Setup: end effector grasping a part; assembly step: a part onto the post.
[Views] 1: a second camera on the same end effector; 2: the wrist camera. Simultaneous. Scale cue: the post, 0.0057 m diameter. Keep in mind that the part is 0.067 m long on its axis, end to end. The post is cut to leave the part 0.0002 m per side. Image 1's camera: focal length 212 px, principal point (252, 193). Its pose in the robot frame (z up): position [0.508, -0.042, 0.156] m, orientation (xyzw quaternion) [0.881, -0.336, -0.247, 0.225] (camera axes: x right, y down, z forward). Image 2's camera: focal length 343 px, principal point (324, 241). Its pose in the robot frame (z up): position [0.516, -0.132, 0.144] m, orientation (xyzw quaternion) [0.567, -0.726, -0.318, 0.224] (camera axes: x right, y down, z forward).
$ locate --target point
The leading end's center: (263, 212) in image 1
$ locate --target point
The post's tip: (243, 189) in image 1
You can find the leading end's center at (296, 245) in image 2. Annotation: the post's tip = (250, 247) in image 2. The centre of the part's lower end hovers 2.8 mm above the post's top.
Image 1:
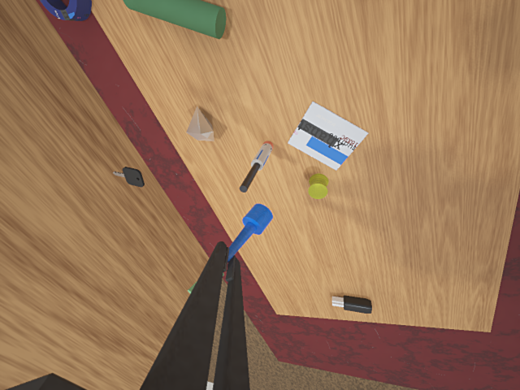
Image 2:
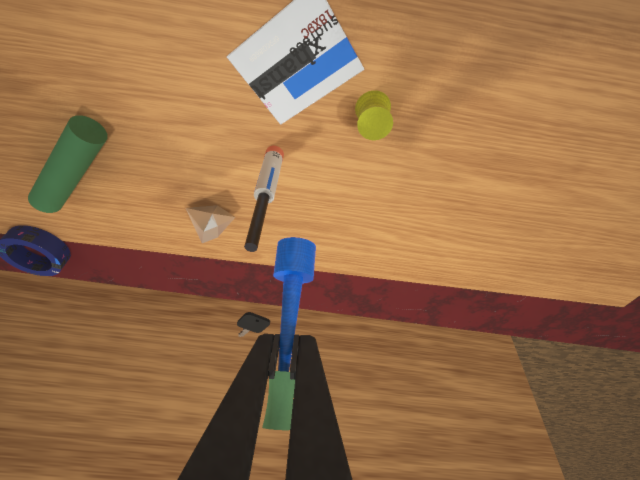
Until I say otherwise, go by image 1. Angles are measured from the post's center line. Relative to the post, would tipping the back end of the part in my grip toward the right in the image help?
Yes

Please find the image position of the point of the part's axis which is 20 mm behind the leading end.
(246, 232)

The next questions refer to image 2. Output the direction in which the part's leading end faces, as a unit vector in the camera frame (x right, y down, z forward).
[0.06, -0.91, 0.41]

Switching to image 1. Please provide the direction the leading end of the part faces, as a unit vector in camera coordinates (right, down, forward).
[0.56, -0.60, 0.57]

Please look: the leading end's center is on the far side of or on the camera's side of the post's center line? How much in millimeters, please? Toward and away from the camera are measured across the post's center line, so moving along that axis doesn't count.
8.6 mm to the far side

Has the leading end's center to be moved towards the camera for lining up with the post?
Yes

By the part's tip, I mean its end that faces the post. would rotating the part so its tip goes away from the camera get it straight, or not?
yes

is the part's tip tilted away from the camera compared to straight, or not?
no

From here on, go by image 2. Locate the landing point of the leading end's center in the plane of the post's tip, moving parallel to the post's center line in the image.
(297, 240)

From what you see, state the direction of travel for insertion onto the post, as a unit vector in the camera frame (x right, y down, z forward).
[0.04, -0.72, 0.70]

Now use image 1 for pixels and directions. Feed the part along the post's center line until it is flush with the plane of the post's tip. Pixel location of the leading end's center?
(264, 209)

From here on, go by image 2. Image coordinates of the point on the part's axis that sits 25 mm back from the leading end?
(290, 304)

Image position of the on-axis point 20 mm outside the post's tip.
(241, 284)

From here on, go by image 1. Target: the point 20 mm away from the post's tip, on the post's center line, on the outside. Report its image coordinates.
(232, 207)

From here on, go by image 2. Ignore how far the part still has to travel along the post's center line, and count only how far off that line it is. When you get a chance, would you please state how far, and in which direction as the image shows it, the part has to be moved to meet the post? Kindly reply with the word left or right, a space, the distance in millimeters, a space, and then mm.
left 18.7 mm

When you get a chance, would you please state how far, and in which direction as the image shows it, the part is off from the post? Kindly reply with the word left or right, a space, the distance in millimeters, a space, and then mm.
right 18.7 mm
